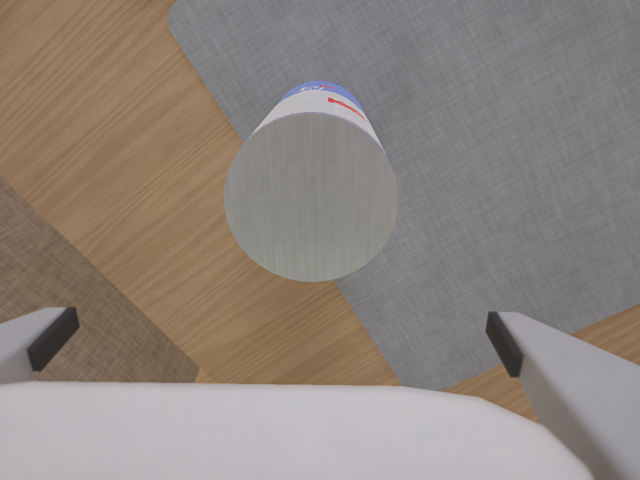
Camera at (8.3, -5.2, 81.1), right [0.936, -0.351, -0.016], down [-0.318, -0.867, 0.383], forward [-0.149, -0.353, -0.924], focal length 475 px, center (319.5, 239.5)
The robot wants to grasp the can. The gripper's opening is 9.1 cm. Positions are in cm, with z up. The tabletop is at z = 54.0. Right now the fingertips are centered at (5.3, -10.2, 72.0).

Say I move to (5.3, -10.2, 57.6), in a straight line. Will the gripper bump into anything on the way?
Yes
